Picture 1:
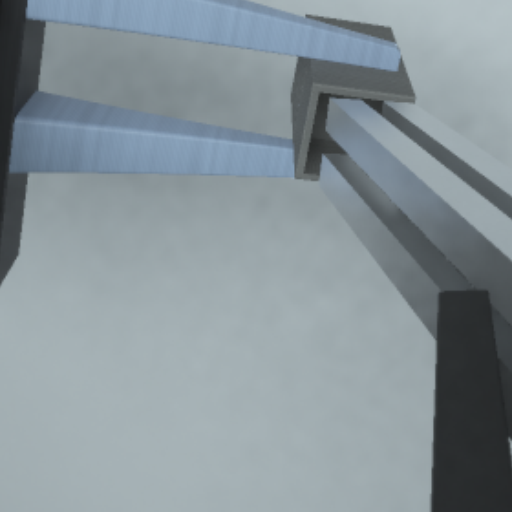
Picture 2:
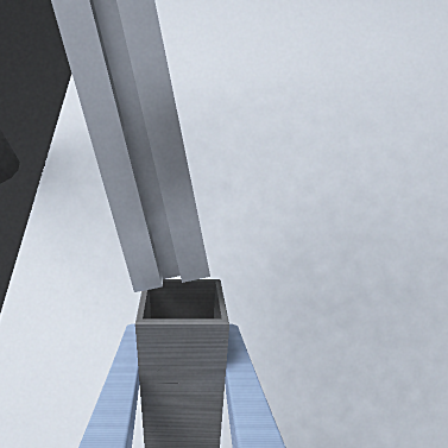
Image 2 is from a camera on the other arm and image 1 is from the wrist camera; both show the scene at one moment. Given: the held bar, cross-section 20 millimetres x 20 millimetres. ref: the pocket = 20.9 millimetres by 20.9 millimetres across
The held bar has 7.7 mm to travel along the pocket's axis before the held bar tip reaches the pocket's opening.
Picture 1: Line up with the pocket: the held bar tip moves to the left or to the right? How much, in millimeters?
left, 2 mm
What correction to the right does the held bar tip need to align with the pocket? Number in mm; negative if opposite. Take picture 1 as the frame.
-2
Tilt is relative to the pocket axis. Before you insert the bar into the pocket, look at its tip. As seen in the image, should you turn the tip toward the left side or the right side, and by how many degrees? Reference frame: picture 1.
The right side, 12 degrees
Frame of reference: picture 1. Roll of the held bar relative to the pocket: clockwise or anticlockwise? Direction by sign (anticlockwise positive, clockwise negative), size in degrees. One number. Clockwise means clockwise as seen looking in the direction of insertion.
2
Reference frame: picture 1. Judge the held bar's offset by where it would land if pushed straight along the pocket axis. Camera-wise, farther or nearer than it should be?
Nearer
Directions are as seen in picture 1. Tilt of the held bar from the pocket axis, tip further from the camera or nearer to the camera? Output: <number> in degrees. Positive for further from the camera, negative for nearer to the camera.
9
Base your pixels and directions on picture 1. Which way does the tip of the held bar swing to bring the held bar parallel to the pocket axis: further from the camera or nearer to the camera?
nearer
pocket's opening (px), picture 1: (355, 138)
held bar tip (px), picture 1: (366, 143)
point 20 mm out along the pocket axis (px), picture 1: (362, 179)
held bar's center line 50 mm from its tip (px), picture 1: (443, 215)
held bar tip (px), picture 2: (172, 272)
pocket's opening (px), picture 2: (182, 298)
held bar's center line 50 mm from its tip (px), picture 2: (125, 74)
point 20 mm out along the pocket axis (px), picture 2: (182, 233)
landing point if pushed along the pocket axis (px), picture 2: (172, 296)
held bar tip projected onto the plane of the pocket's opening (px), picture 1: (363, 129)
